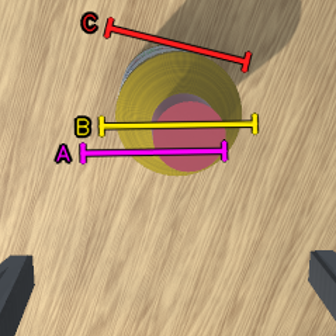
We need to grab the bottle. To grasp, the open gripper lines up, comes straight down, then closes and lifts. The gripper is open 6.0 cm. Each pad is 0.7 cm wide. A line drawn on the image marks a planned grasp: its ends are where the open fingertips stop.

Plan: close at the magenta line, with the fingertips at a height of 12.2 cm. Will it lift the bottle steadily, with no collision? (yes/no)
no
